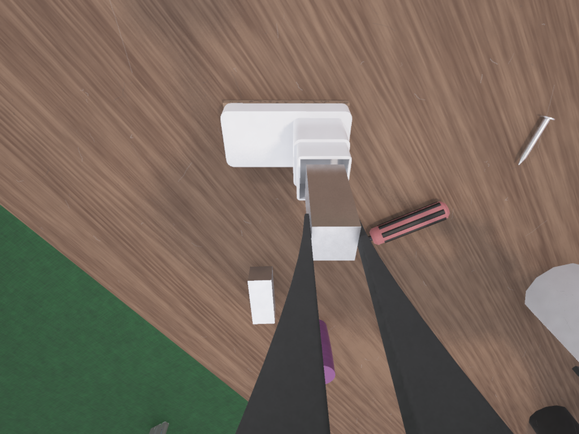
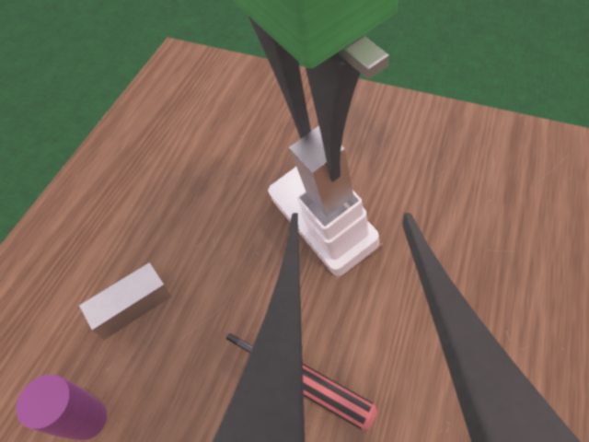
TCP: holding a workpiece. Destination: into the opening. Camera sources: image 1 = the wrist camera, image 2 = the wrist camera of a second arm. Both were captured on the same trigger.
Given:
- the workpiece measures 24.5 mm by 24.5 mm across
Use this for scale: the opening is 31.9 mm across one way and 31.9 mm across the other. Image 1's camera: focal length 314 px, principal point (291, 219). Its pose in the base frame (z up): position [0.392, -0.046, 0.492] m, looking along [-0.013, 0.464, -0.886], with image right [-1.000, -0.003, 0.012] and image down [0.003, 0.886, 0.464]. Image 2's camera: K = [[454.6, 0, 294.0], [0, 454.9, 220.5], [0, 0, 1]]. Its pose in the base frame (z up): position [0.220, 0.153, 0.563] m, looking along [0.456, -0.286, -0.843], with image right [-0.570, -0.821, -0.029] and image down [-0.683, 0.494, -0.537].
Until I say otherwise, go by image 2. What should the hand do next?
It's lined up and straight, so guide it straight in.
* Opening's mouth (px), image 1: (323, 179)
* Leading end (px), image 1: (323, 180)
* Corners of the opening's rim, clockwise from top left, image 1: (300, 158), (349, 158), (343, 198), (299, 198)
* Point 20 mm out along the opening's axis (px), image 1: (326, 197)
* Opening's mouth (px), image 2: (328, 199)
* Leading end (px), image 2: (329, 195)
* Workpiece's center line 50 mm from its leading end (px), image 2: (319, 157)
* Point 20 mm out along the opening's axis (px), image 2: (324, 185)
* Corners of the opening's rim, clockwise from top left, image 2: (298, 197), (332, 172), (359, 200), (324, 227)
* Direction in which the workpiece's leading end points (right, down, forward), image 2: [0.20, 0.42, 0.88]
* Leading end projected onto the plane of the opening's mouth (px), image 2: (330, 197)
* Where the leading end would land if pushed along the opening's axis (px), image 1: (323, 177)
